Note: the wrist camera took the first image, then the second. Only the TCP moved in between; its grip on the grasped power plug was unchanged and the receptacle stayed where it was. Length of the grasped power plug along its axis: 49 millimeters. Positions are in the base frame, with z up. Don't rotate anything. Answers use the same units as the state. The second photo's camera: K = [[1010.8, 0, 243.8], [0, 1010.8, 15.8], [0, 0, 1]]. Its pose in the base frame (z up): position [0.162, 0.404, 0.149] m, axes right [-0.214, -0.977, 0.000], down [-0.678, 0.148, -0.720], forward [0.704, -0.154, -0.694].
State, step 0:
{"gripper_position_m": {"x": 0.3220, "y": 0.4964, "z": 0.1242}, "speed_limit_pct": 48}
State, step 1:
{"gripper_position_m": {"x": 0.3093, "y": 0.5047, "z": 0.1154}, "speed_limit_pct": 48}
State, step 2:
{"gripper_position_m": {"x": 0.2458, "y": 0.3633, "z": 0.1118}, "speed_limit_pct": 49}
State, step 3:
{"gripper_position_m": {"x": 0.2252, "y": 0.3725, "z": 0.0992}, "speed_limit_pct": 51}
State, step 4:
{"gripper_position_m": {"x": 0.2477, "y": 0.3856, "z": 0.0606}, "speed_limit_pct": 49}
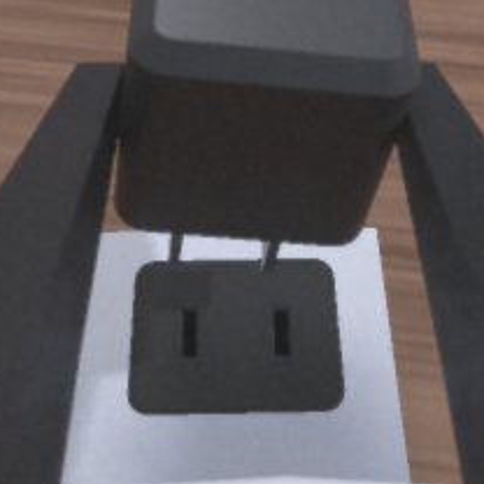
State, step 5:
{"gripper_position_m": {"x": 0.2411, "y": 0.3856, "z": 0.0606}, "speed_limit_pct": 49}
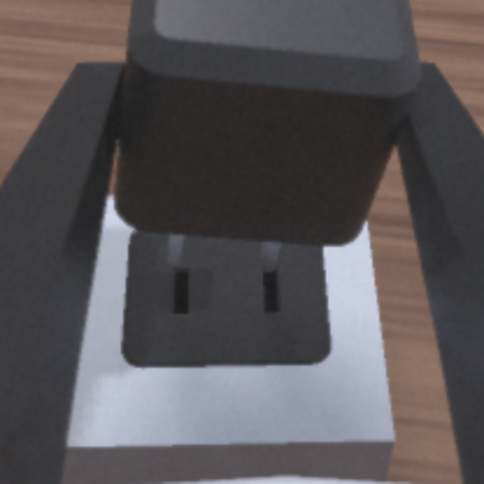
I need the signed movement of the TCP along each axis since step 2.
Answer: {"x": -0.0047, "y": 0.0223, "z": -0.0512}
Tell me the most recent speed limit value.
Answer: 49%
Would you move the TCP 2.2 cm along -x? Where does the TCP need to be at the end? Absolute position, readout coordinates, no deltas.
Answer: {"x": 0.2191, "y": 0.3856, "z": 0.0606}
